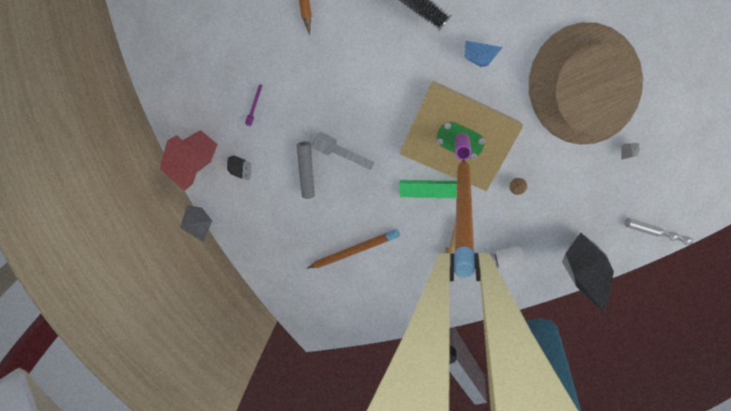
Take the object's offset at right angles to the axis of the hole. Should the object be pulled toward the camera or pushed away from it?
pulled
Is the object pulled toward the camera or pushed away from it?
pushed
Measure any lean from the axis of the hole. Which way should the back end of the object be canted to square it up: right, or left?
It should be canted right.
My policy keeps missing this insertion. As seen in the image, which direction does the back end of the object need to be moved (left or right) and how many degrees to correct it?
Right, 1.6 degrees
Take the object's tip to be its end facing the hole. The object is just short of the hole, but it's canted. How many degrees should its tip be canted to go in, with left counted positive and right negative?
+1.6°
